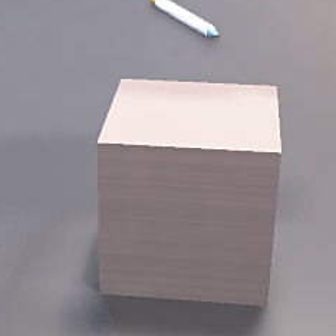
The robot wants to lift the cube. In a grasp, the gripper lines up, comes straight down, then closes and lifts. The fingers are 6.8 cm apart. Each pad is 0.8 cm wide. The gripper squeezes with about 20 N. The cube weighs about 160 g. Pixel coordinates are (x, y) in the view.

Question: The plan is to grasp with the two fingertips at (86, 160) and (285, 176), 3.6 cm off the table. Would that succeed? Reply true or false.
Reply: true
